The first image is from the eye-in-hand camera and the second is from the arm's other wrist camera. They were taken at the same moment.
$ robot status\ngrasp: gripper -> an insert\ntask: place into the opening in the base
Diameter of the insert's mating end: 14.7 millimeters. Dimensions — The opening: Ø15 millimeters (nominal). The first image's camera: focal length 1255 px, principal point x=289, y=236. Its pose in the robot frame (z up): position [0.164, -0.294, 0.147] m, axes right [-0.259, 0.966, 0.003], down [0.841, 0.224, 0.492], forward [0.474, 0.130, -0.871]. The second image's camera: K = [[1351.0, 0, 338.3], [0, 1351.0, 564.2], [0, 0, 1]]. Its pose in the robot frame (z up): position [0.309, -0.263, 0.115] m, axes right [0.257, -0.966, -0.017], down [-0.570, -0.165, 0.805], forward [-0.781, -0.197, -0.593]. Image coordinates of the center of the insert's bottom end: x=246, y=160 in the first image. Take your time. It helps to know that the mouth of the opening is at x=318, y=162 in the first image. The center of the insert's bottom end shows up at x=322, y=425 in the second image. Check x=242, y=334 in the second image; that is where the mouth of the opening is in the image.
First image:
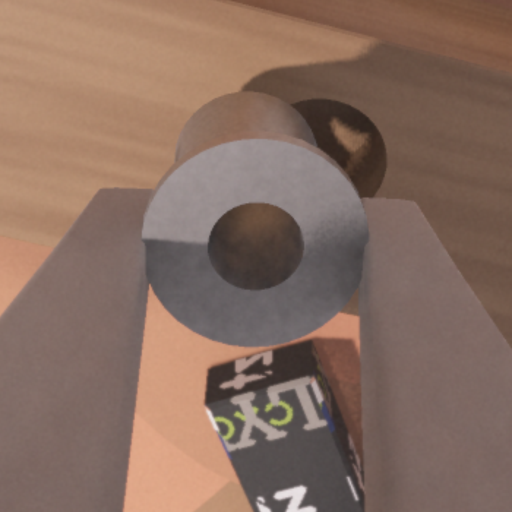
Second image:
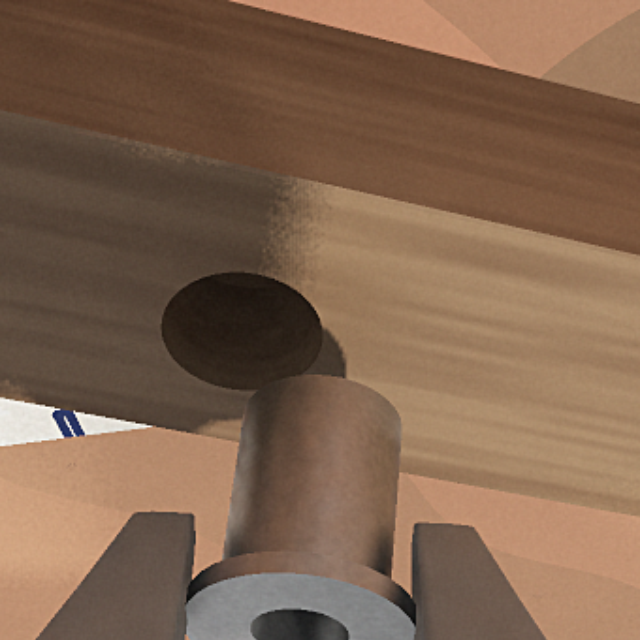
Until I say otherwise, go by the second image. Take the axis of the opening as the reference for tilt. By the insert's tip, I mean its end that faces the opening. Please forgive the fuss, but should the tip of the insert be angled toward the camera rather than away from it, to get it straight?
No
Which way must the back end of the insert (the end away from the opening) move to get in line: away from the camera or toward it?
Toward it
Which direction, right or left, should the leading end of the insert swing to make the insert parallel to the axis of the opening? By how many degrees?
3.4° left
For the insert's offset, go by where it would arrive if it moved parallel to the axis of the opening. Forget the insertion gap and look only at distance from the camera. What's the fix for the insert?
Move it toward the camera.
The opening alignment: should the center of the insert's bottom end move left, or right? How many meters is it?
0.0079 m left
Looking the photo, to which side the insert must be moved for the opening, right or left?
Left
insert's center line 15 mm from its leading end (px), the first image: x=252, y=217
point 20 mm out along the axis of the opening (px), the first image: x=323, y=254
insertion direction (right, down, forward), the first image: [0.00, -0.49, 0.87]
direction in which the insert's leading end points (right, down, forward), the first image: [-0.07, -0.40, 0.91]
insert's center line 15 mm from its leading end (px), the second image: x=307, y=565
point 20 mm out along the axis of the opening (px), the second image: x=228, y=501
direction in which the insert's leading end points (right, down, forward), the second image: [0.08, -0.86, 0.51]
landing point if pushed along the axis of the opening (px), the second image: x=324, y=365
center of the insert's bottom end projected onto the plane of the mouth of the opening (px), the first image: x=248, y=129
